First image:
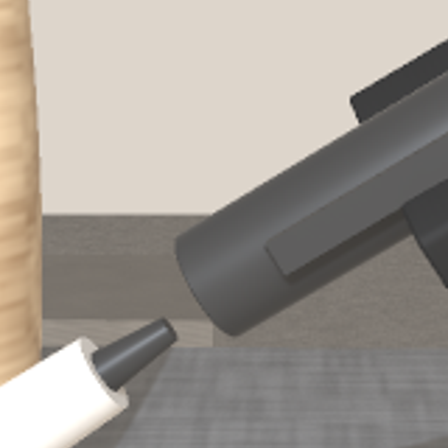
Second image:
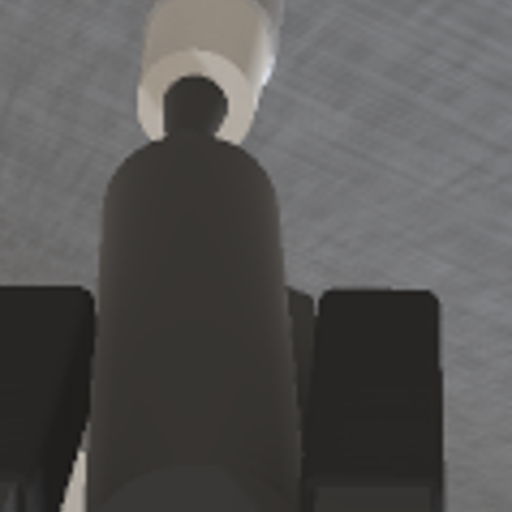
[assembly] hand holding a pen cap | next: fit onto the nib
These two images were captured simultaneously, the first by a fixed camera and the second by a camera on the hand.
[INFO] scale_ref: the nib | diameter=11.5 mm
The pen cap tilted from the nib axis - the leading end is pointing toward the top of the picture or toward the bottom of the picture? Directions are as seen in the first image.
up
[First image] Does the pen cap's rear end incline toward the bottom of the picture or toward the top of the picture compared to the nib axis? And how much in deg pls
2° down
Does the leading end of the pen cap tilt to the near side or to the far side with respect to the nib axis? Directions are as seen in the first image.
far side
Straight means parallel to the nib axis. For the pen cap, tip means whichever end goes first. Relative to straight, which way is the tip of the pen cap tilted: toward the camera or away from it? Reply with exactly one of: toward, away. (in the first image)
away
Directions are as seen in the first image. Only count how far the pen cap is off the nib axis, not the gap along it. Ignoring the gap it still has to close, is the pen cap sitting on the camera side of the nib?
Yes
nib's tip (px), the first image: (170, 328)
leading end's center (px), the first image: (206, 286)
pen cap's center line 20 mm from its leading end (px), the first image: (345, 204)
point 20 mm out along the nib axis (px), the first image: (304, 240)
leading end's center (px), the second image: (190, 213)
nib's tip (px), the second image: (185, 148)
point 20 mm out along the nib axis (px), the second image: (164, 244)
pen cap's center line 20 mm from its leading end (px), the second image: (192, 321)
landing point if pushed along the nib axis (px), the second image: (197, 180)
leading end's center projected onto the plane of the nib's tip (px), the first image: (158, 318)
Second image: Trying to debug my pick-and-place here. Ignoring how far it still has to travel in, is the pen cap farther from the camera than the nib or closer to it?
Farther
